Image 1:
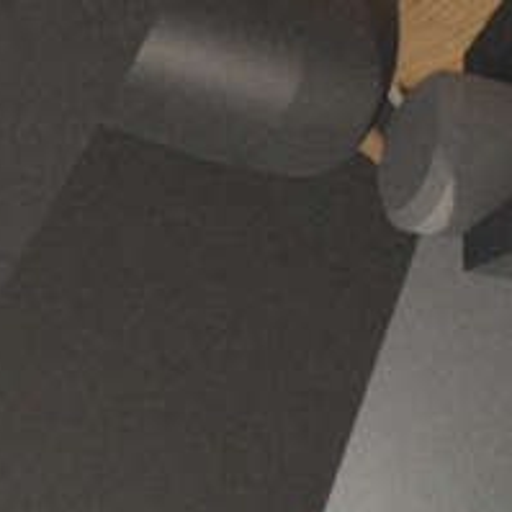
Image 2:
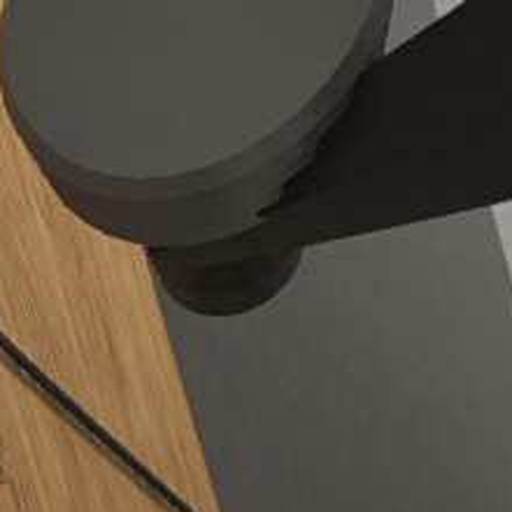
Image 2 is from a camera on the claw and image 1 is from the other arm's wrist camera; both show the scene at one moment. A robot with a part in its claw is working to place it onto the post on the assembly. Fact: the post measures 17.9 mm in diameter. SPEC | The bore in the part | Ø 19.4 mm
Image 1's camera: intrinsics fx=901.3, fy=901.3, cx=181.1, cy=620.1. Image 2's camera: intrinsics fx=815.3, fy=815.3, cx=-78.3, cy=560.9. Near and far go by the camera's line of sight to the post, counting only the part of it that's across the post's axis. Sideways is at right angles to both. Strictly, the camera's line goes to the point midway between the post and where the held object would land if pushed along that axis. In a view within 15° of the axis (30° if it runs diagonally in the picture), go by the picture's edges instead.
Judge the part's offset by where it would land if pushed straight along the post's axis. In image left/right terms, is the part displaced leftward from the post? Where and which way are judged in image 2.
Yes

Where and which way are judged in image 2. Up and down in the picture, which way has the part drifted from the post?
Down

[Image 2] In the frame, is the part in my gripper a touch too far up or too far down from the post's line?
down

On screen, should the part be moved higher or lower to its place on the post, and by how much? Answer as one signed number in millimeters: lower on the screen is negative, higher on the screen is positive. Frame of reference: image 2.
+13.8 mm

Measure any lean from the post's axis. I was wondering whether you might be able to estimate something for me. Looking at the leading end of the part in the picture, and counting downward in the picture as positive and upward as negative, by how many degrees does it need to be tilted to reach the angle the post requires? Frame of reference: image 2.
-21°

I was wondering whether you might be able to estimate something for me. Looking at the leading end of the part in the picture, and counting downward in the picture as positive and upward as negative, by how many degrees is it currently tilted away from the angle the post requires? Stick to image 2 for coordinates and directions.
+21°

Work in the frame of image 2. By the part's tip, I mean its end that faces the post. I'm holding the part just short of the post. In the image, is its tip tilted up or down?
Down
